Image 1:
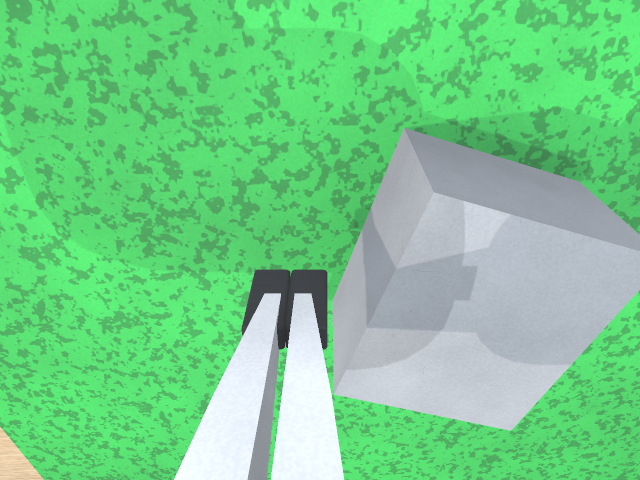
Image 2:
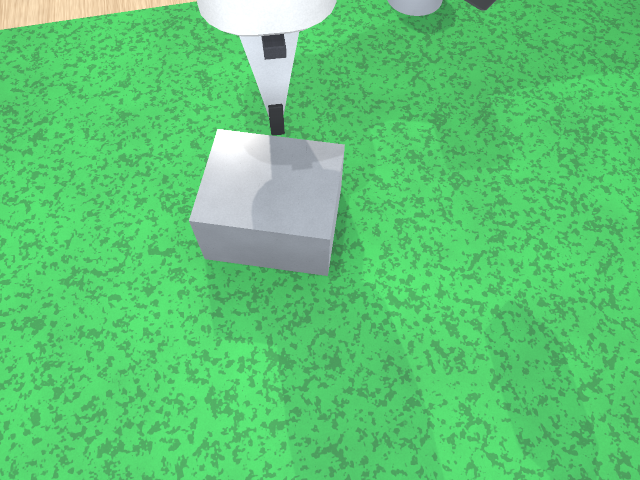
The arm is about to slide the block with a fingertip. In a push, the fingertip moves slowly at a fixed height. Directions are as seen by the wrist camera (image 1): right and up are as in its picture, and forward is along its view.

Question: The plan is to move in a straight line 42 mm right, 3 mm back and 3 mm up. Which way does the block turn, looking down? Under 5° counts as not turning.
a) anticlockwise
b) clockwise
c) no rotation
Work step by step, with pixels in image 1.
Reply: The push goes from (291, 279) to (438, 269).
In image 1, it goes mostly right.
The center of mass is at (459, 285). Projected to the push's height, it's at (466, 301).
The push's line passes above the center of mass.
Pushing right, above the center of mass, turns it clockwise.
Answer: b
